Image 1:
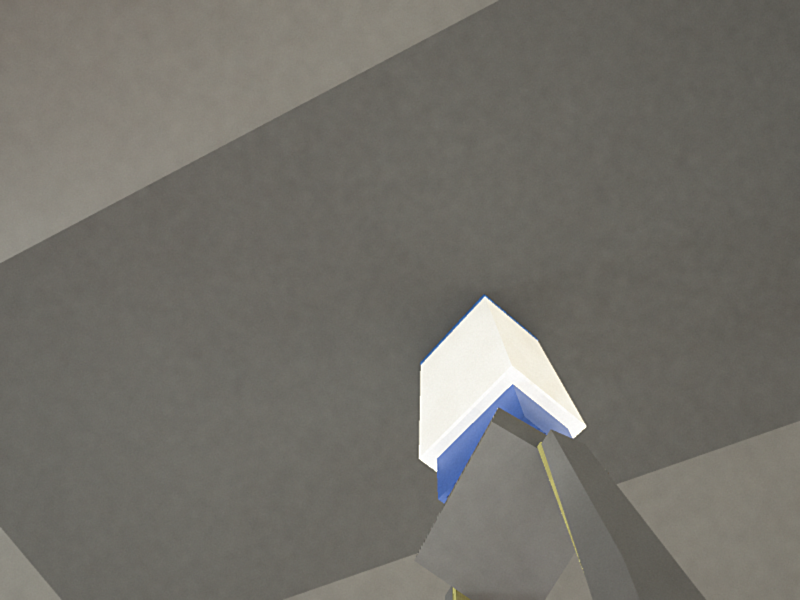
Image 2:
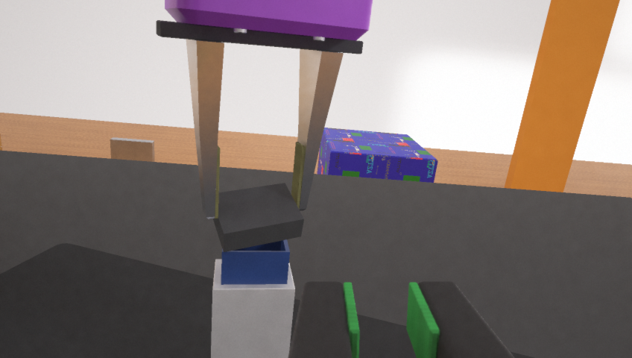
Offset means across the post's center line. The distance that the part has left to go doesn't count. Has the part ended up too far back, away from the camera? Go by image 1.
No
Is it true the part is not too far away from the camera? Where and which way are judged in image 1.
Yes
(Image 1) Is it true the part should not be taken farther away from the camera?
No
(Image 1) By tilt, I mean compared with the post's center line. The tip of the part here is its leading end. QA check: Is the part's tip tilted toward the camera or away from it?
The tip is tilted 17° away from the camera.
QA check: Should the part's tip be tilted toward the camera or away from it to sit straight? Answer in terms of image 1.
The tip should be tilted 17° toward the camera.
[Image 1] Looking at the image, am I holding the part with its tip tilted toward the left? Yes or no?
No
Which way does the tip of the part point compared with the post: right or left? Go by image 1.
Right
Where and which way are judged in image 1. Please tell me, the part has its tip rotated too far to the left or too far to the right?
Too far to the right.
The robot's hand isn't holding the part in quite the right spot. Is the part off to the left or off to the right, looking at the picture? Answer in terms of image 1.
It's off to the left.
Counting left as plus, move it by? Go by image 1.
-1.0 mm
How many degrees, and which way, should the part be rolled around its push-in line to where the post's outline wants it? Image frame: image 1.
15° clockwise.
